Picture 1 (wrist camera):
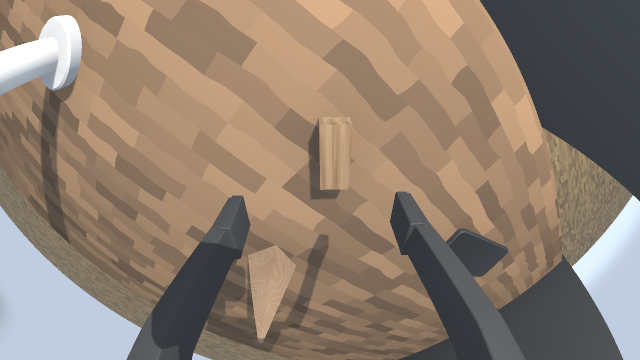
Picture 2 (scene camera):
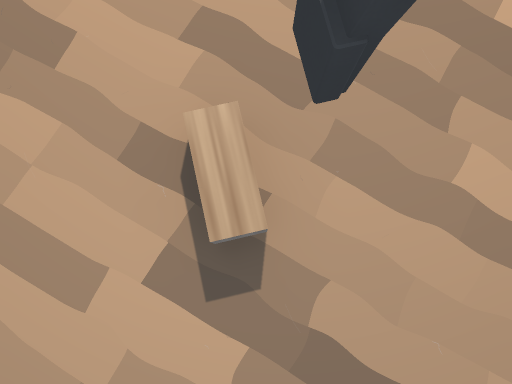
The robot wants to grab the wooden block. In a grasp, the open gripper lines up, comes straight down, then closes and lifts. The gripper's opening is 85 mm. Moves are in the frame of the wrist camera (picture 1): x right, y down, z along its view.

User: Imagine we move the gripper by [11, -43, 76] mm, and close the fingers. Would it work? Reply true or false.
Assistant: true
